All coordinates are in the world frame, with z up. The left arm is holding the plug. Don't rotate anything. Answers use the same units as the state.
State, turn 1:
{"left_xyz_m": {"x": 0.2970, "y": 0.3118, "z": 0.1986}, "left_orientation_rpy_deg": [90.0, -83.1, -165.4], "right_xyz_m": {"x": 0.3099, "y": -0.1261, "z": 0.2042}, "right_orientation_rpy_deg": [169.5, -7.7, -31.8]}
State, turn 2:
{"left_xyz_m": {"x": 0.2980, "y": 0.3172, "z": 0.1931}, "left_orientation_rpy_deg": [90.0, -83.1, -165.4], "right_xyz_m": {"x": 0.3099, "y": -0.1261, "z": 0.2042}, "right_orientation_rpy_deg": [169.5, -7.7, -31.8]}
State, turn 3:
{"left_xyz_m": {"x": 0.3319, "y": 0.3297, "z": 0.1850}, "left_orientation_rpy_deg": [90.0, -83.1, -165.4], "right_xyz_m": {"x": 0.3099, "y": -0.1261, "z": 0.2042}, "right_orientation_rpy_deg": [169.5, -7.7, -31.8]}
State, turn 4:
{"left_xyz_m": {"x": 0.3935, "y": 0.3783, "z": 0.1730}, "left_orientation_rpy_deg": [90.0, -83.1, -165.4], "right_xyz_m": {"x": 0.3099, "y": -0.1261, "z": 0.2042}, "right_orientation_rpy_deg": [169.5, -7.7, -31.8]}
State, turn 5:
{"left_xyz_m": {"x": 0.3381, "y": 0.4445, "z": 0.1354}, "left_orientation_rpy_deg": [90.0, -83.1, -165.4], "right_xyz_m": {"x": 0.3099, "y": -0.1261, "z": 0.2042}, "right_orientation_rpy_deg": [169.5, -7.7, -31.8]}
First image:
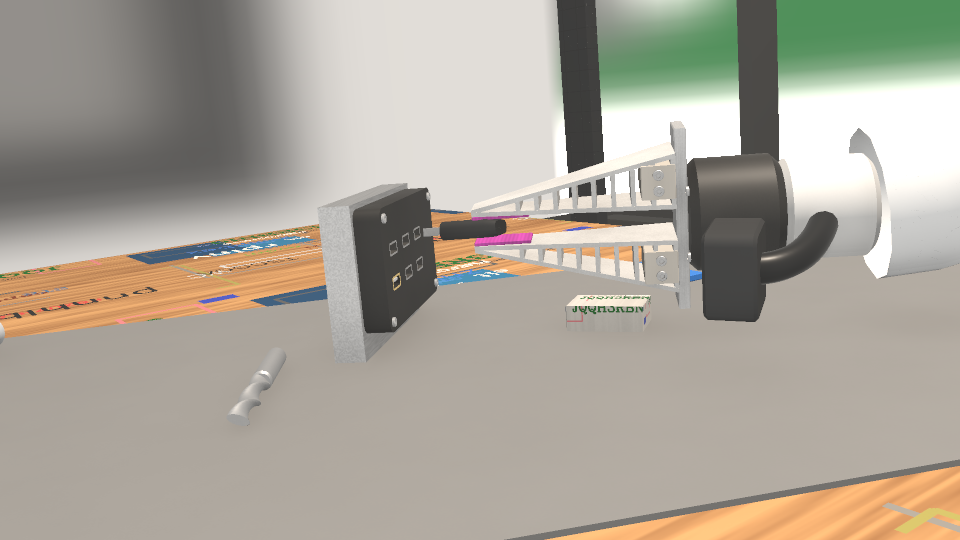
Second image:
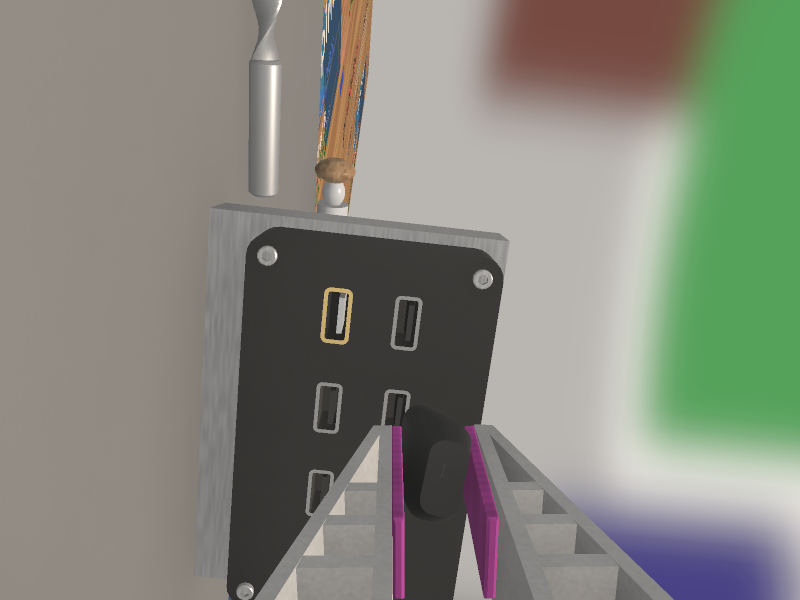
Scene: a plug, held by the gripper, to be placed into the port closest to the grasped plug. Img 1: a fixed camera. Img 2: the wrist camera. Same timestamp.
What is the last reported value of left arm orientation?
[90.0, -83.1, -165.4]
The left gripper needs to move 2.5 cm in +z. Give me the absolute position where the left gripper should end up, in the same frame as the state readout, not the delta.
{"x": 0.3381, "y": 0.4445, "z": 0.1604}
